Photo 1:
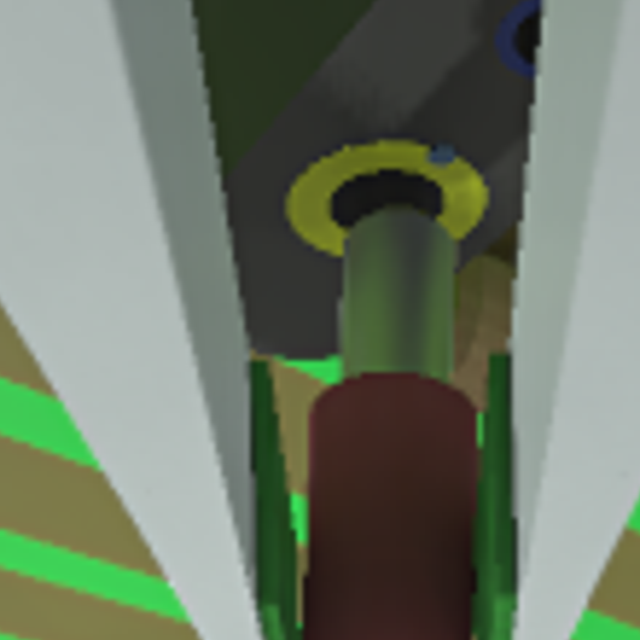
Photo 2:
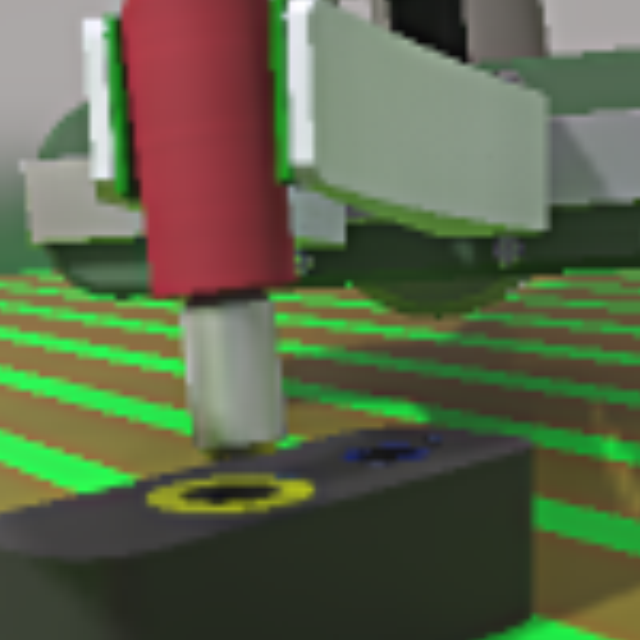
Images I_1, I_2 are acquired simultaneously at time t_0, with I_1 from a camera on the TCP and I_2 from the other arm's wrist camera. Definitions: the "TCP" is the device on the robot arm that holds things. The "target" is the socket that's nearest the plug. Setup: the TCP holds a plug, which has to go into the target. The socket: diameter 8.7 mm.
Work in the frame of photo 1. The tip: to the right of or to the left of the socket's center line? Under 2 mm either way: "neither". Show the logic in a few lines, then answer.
Tip at [400, 233], socket at [386, 204]
Gap along the axis ≈ 3.0 mm
Pushed straight in, it lands at [398, 190]
Its miss has a component of 12.0 px right
Scale that way ≈ 13.68 px/mm
Offset = 12.0 / 13.68 = 0.9 mm
So: neither

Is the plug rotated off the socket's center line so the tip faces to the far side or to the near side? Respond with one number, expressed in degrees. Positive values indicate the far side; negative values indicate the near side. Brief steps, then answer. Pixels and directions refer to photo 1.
If it were straight, the plug would be seen about 61° from end-on
It's seen about 55° from end-on
Its tail end leans 61 - 55 = 6° to the near side, so its tip points to the far side
So: +6

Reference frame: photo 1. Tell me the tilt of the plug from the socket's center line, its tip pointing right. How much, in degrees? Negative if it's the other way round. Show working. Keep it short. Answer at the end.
Tip at [400, 233]
20 mm back along its center line: [392, 502]
If it were straight, that would be at [413, 515]
The difference has a component of 20.5 px left
At about 13.72 px/mm, that's 20.5 / 13.72 = 1.5 mm
Its tail end leans asin(1.5 / 20) = 4° that way, so its tip points right
So: +4

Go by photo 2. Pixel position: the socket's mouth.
[230, 493]

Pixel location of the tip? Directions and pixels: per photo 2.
[242, 455]

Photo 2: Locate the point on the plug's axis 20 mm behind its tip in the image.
[217, 219]

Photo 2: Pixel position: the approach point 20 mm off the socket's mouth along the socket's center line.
[217, 256]

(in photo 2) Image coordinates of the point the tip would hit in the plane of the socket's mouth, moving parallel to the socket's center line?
[244, 489]

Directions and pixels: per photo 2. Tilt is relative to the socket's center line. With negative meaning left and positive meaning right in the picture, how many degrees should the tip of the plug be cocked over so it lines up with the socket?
-3°

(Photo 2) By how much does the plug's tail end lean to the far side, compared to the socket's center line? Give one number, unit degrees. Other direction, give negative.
+7

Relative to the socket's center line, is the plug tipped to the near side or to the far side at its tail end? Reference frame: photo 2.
Far side
